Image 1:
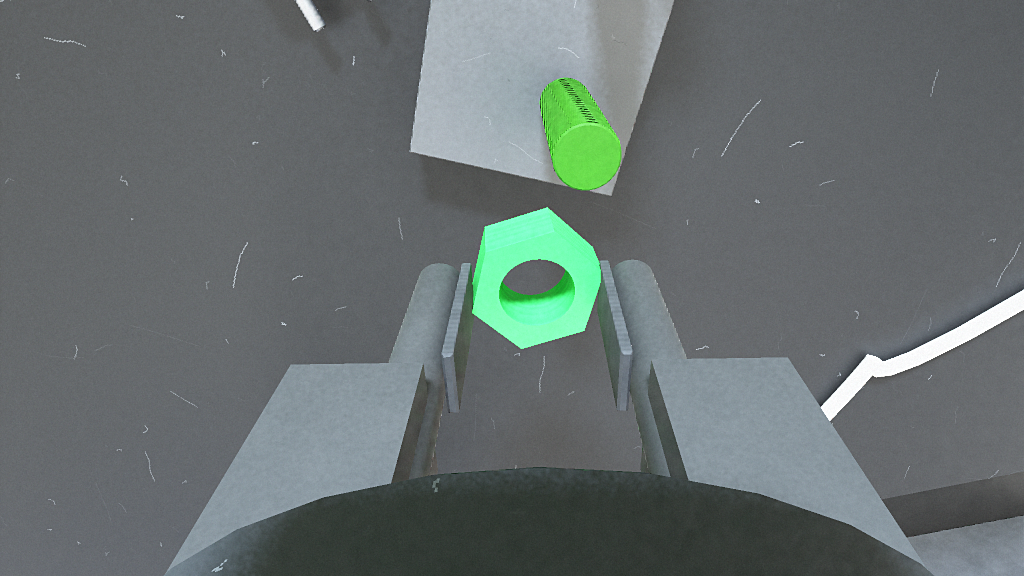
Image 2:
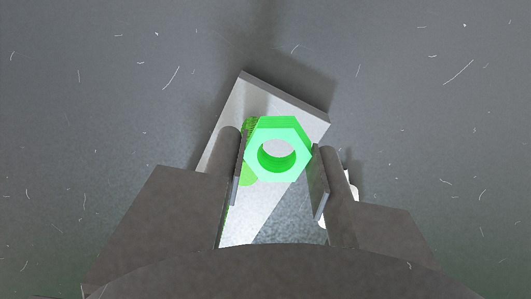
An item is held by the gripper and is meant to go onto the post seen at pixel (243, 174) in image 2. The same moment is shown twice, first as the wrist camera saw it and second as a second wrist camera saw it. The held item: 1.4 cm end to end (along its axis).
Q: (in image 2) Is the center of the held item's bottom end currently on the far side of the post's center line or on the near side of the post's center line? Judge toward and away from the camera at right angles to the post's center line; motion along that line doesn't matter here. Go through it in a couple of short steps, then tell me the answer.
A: Image 2: leading end at [278, 141], post at [243, 174]
Image 1: leading end at [531, 264], post at [587, 158]
Let g be the gap along the axis, d the offset away from image 2's camera, and s the offset to the right in image 2
s ≈ 14.5 mm
In image 2 it looks -17.9 mm out along the axis: 0.57 g + 0.82 d - 0.07 s = -17.9
In image 1 it looks 17.4 mm out along the axis: 0.31 g - 0.9 d - 0.31 s = 17.4
Solving: g = 3.6 mm, d = -23.1 mm
So: near side
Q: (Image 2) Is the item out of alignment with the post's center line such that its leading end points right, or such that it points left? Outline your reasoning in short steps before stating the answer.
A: Leading end at [278, 141]
10 mm back along its center line: [277, 152]
If it were straight, that would be at [278, 152]
The difference has a component of 1.1 px left
At about 2.33 px/mm, that's 1.1 / 2.33 = 0.5 mm
Its back end leans asin(0.5 / 10) = 3° that way, so its leading end points right
So: right
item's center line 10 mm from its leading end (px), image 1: [535, 285]
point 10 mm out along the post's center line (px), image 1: [593, 172]
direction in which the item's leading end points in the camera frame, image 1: [-0.07, -0.49, 0.87]
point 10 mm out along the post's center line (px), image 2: [240, 186]
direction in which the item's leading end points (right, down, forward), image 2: [0.09, -0.47, 0.88]
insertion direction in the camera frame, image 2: [0.04, -0.48, 0.88]
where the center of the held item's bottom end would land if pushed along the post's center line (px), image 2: [278, 138]
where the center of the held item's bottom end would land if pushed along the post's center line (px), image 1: [531, 257]
